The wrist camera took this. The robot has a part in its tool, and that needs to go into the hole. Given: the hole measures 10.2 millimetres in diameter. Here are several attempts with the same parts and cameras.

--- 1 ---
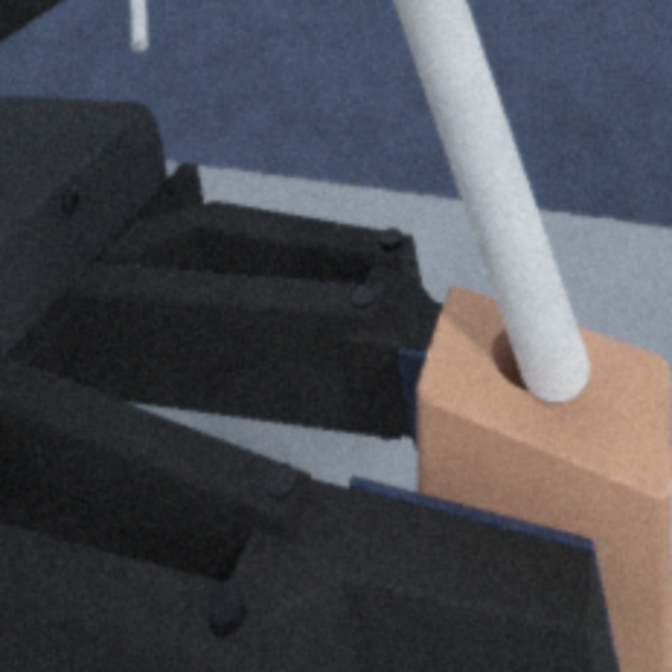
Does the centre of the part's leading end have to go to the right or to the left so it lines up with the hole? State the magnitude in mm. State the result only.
Left, 3.6 mm

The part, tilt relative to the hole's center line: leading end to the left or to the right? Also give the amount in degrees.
Right, 18 deg

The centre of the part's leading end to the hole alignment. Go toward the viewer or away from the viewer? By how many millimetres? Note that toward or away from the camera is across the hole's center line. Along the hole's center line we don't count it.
Away, 2.7 mm
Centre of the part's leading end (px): [554, 366]

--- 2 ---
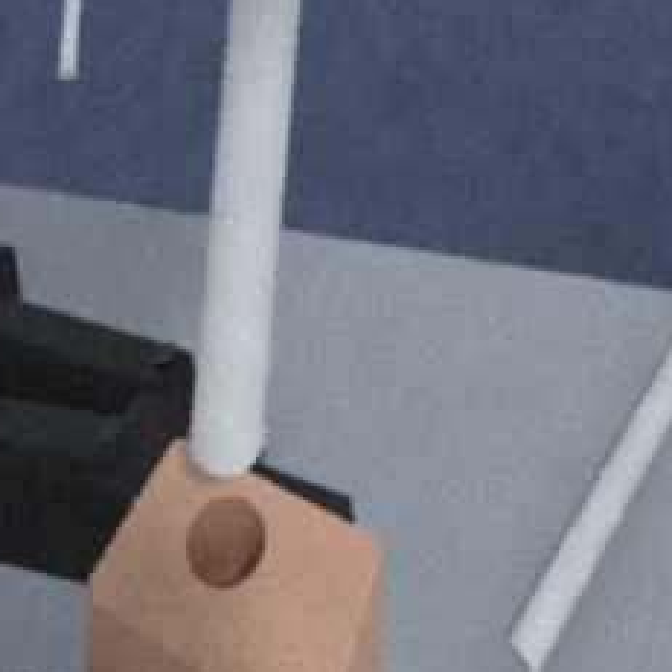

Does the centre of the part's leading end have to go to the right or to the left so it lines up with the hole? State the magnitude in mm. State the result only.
Left, 0.1 mm

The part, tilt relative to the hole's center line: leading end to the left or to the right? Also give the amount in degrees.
Left, 6 deg

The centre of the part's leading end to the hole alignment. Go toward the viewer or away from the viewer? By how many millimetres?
Toward, 3.2 mm
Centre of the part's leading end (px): [225, 440]

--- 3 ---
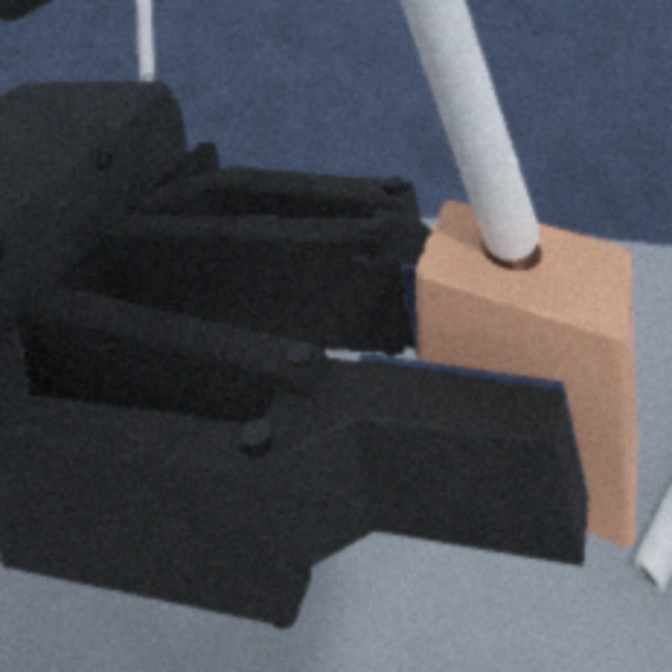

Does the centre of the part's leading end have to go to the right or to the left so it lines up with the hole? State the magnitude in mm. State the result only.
0.0 mm

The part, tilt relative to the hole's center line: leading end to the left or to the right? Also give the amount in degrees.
Right, 13 deg

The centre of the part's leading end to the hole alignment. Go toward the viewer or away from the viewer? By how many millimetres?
0.0 mm
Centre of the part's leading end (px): [510, 231]

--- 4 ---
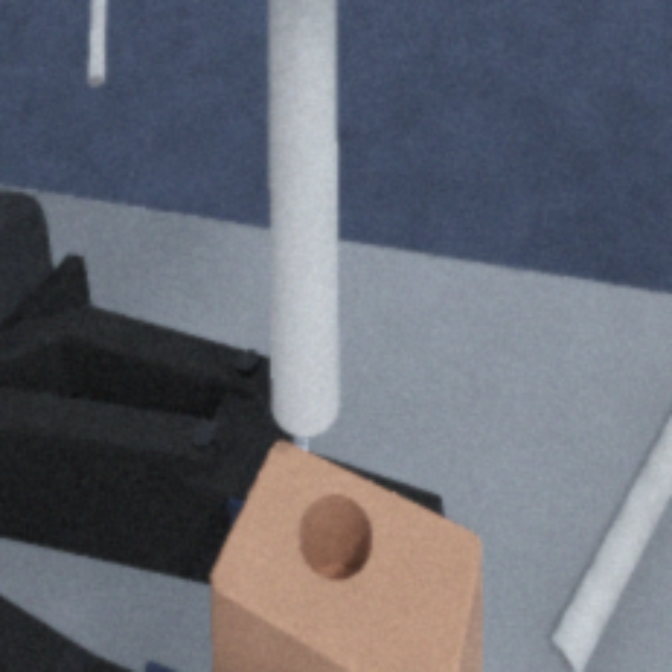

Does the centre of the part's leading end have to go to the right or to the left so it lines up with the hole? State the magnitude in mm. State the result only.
Right, 4.1 mm

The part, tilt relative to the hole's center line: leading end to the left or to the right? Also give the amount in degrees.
0 deg

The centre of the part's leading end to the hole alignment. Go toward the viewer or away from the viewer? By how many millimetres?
Toward, 2.1 mm
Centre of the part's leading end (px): [305, 402]

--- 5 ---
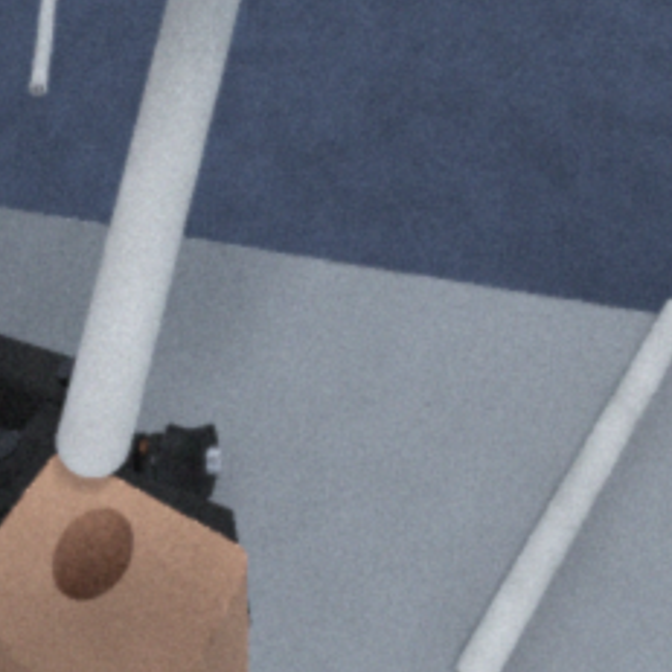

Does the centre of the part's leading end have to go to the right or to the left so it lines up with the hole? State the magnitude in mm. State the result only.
Left, 0.1 mm

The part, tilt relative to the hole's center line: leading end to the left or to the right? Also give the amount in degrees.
Left, 15 deg

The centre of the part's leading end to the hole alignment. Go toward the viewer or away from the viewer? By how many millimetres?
Toward, 0.1 mm
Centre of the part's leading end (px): [93, 439]

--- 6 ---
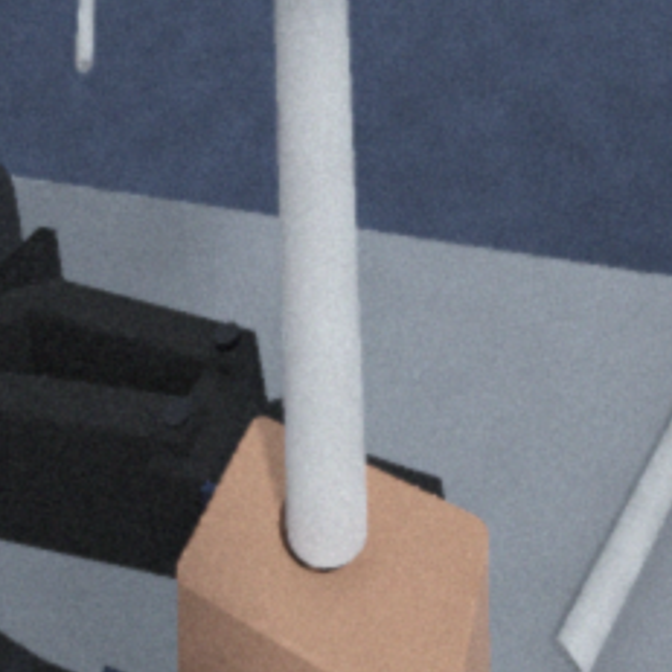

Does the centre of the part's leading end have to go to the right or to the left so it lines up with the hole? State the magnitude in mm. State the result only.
Left, 0.7 mm

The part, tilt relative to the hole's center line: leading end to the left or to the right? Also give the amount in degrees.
Right, 2 deg

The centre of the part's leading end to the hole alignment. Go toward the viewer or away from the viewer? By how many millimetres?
Away, 1.3 mm
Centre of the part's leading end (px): [327, 527]

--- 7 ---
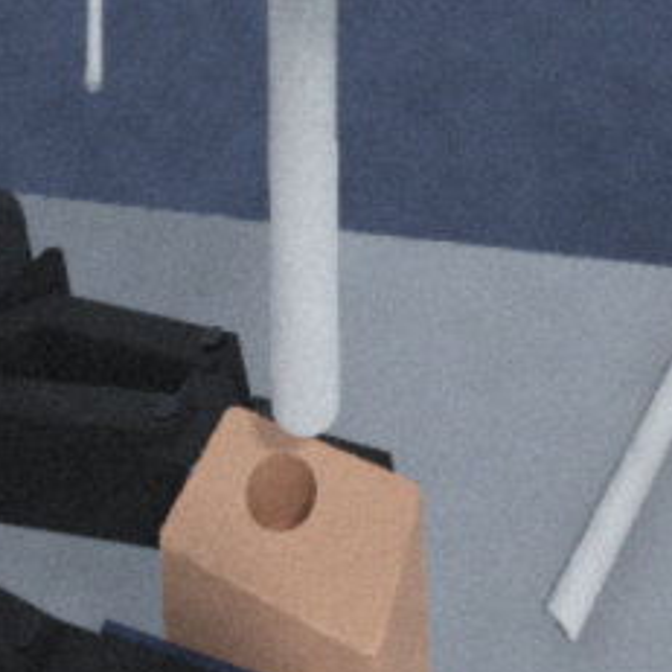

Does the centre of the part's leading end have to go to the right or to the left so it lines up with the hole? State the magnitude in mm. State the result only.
Left, 4.0 mm

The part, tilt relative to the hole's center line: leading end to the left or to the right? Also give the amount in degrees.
Left, 2 deg

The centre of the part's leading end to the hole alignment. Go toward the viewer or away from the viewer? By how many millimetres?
Away, 2.1 mm
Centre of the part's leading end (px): [305, 402]

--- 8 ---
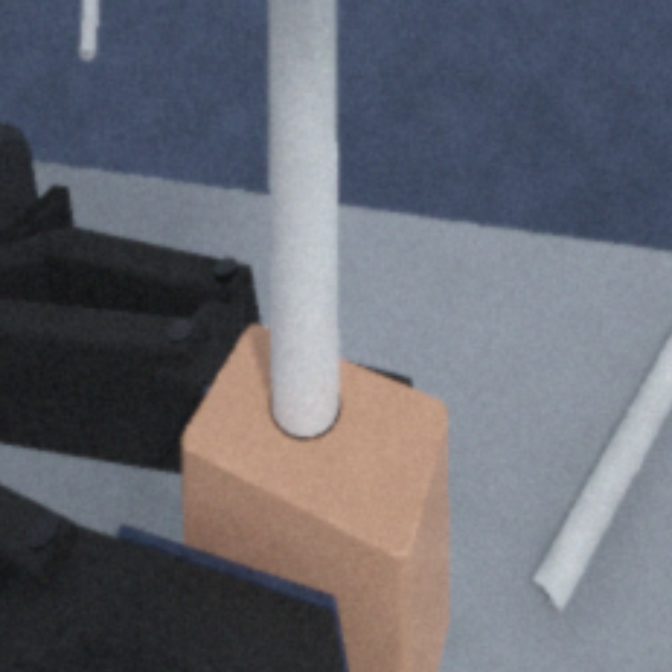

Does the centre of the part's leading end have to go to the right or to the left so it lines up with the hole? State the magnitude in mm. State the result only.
0.0 mm

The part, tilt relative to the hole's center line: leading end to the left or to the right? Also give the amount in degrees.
0 deg

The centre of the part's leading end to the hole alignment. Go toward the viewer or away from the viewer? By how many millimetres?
0.0 mm
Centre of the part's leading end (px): [305, 402]
